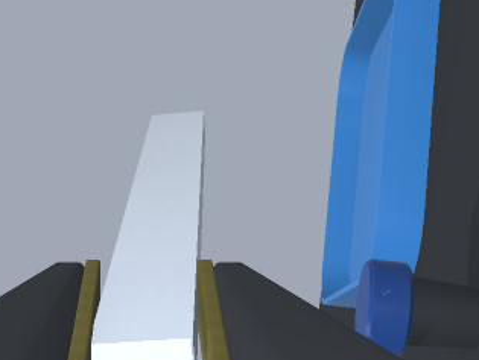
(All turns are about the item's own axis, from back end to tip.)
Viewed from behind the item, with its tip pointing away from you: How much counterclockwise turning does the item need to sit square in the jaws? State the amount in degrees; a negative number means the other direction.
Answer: -6
